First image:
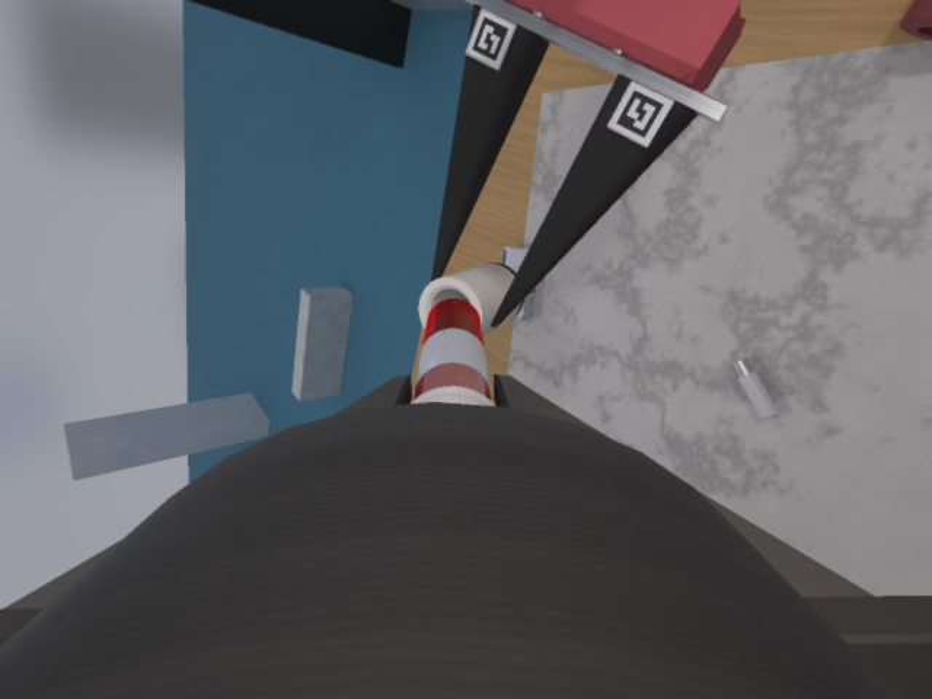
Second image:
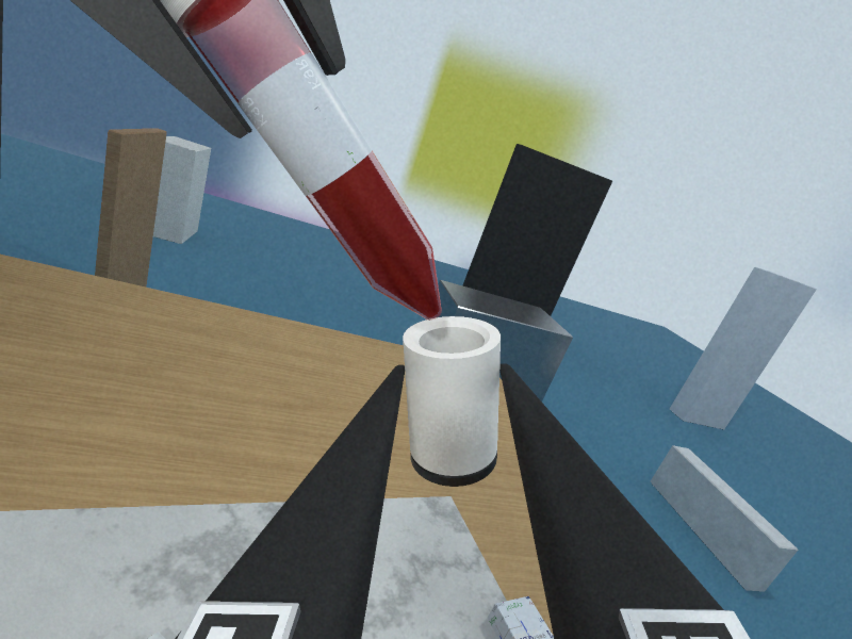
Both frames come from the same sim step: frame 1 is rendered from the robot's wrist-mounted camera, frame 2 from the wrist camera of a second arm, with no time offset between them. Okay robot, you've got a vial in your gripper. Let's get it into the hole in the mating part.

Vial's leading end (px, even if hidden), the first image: (454, 308)
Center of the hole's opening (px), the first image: (449, 313)
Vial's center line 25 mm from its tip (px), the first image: (453, 328)
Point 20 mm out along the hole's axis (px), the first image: (428, 323)
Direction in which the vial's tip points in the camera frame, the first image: [-0.01, -0.40, 0.92]
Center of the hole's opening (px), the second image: (451, 335)
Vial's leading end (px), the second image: (434, 314)
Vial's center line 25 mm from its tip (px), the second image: (394, 255)
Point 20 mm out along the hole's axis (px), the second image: (450, 284)
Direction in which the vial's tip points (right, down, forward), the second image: [0.51, 0.74, 0.44]
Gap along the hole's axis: 13 mm
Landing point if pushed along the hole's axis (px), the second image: (435, 348)
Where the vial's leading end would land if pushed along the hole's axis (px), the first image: (467, 302)

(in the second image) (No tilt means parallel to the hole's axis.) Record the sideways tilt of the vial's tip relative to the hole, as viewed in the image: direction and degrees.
Right, 28°

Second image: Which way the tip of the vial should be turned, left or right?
It should be turned to the left.

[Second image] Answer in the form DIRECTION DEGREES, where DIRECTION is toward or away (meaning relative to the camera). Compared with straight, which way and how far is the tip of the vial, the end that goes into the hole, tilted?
away 8

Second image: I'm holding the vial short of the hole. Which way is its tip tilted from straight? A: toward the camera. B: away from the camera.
B

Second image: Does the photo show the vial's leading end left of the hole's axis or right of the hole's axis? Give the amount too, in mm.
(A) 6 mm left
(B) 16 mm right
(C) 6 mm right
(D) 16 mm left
A

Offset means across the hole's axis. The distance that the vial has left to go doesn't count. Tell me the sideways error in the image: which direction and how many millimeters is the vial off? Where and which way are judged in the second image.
Left, 6 mm

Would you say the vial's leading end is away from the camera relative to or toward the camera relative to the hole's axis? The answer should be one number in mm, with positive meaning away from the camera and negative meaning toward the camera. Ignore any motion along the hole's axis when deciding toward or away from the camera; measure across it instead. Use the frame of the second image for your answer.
-10

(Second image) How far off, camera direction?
10 mm too close to the camera.
